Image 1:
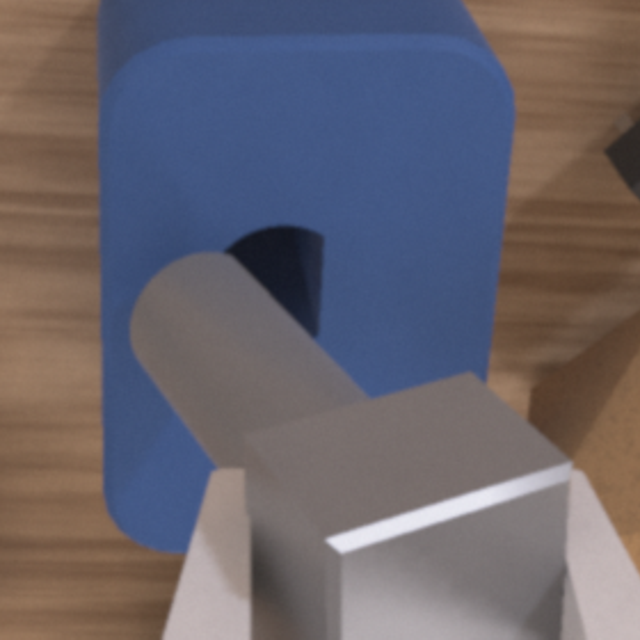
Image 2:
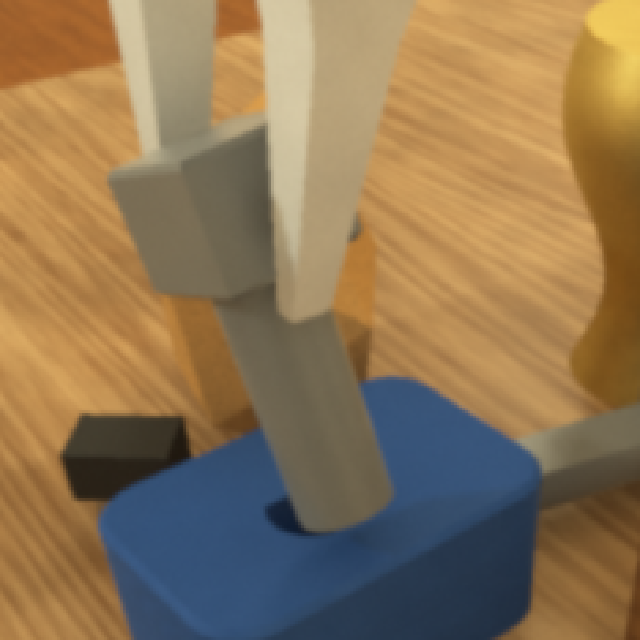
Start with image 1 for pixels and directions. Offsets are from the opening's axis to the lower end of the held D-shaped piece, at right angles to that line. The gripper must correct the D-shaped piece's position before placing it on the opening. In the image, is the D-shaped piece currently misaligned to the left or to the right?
To the left

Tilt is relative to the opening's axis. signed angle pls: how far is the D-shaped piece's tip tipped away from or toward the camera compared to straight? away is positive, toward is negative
+2°

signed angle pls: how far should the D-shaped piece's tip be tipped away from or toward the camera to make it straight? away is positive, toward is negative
-2°

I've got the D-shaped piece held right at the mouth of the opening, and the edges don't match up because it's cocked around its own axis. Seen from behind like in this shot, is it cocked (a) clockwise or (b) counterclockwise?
b

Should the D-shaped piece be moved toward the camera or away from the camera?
away from the camera

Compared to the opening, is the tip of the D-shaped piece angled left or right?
Left.

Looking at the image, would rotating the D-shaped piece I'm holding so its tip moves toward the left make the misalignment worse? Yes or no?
Yes

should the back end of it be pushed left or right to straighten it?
left
